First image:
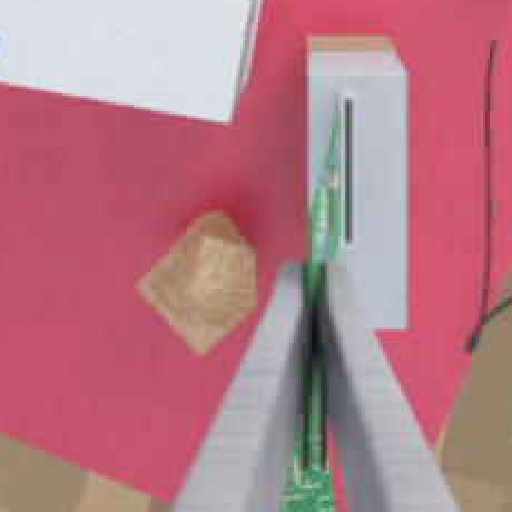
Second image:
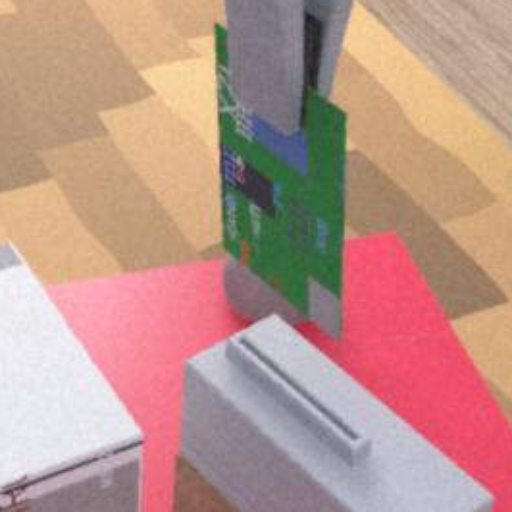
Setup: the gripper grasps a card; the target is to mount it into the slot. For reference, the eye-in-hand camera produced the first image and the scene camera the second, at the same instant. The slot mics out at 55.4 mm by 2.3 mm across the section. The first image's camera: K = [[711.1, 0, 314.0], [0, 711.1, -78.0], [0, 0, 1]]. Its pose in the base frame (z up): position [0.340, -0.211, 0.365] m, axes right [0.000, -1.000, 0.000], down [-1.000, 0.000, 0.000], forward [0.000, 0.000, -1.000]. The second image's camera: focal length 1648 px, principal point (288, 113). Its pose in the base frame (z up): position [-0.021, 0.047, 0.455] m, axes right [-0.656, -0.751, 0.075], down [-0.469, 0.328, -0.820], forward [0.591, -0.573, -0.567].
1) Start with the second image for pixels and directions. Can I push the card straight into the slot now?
Not yet. Swing the card's rear end 4 deg right and 4 deg farther from the camera, pivoting on its tip. Shift the card 0.80 cm right and 0.11 cm closer to the camera. Then slide it straight in.
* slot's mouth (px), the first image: (348, 172)
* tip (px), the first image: (339, 191)
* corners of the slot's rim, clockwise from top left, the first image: (345, 100), (351, 100), (351, 244), (345, 244)
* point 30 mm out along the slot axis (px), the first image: (352, 203)
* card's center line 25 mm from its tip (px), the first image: (333, 222)
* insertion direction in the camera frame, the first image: [0.00, 0.00, 1.00]
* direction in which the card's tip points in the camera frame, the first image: [0.11, 0.00, 0.99]
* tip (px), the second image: (280, 293)
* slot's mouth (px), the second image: (297, 386)
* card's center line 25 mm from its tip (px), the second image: (279, 232)
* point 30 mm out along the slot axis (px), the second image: (304, 314)
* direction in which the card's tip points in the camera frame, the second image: [0.00, 0.78, 0.62]
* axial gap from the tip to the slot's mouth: 3.62 cm
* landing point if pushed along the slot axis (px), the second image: (272, 381)
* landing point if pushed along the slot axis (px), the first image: (335, 155)

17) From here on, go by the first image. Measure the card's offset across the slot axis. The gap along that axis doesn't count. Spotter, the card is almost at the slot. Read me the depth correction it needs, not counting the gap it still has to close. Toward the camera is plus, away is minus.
-7.0 mm

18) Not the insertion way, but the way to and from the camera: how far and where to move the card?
7.0 mm farther from the camera

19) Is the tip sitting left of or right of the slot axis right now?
left

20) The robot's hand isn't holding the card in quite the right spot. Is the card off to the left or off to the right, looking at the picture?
It's off to the left.
